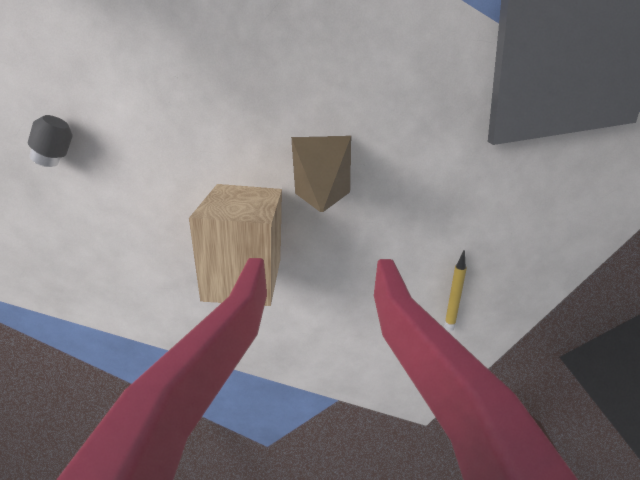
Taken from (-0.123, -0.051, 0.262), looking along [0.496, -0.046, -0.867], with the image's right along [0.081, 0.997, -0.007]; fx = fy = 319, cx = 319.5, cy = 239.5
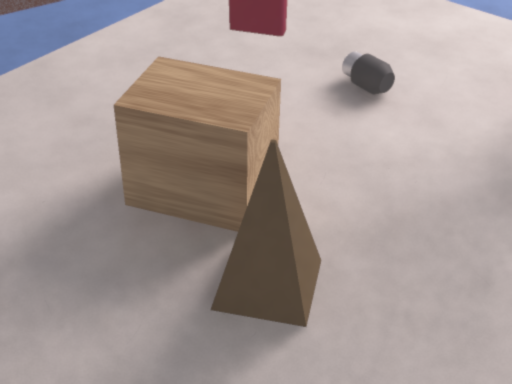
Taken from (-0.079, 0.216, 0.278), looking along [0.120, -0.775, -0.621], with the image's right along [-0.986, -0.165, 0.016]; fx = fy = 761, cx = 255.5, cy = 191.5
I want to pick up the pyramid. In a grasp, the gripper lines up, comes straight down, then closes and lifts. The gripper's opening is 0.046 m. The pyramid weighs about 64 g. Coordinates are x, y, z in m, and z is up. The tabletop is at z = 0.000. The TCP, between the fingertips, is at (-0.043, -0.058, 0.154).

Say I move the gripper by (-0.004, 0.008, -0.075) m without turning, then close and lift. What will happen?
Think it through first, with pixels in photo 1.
Open fingertips: (295, 198) and (370, 199)
Their height above the table: 0.079 m
Way in: clear.
The fingers overlap it by 0.010 m from their tips.
Width at the pads: 0.008 m
Once gripped, the pads press on it about 15° from head-on.
Weight: about 64 g
Center of mass: (321, 174), 0.000 m horizontally from the middle of where it's gripped
The pads can hold that.
Answer: It's held firmly, and lifts cleanly.

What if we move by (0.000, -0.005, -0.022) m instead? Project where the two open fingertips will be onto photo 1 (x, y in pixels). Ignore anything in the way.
(263, 251) and (359, 252)

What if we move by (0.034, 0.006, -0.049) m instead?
(297, 273) and (373, 274)

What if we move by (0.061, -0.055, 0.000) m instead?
(180, 378) and (268, 379)

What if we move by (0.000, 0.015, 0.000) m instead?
(301, 275) and (411, 276)

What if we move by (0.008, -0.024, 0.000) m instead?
(214, 295) and (319, 296)

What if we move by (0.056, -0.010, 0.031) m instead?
(252, 429) and (361, 430)

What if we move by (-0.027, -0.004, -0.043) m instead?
(262, 183) and (355, 184)

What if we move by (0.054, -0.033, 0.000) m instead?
(218, 368) and (308, 369)
